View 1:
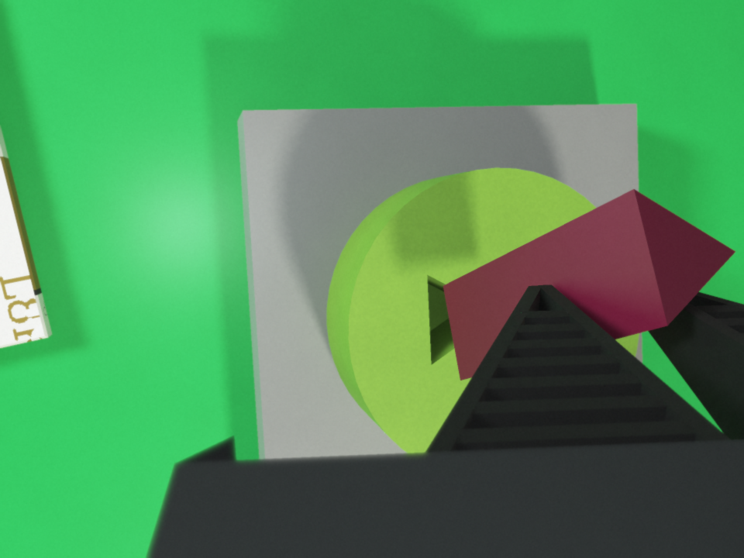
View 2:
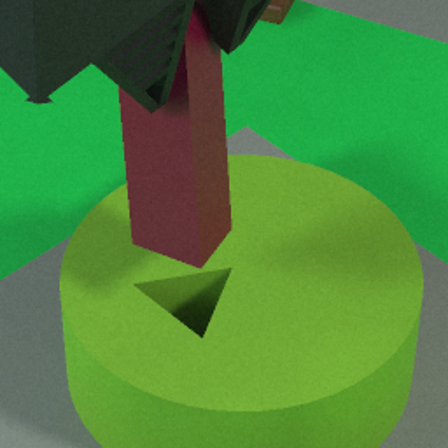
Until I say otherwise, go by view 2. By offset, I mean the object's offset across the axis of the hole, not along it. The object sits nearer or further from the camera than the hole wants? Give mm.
Nearer, 1.1 mm.
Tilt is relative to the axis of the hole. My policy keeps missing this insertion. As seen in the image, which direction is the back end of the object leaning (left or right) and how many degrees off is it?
Left, 3 degrees
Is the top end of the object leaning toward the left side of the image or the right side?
Left side
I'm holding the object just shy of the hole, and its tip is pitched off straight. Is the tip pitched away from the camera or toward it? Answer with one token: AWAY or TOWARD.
TOWARD
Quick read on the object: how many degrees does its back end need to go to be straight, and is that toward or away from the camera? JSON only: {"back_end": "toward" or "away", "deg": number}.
{"back_end": "toward", "deg": 21}
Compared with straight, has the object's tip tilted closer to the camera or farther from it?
Closer to the camera.
